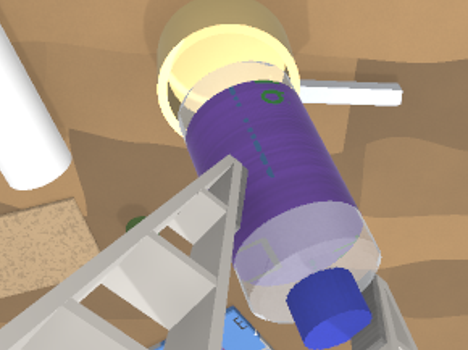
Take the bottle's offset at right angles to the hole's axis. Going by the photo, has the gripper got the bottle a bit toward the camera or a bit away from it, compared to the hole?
A bit away from the camera, 1 mm.

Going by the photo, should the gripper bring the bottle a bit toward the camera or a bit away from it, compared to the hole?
A bit toward the camera, 1 mm.

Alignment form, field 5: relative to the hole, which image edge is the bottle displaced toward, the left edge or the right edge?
Right edge

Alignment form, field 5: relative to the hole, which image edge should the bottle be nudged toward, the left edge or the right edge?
Left edge

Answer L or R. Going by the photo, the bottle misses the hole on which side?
R

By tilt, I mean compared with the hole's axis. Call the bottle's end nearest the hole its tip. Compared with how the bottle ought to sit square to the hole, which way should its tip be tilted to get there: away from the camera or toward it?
Away from the camera

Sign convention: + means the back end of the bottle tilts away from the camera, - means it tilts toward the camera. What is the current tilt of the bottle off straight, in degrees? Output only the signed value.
+17

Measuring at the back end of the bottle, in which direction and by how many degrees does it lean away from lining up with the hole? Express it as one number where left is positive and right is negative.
-12°
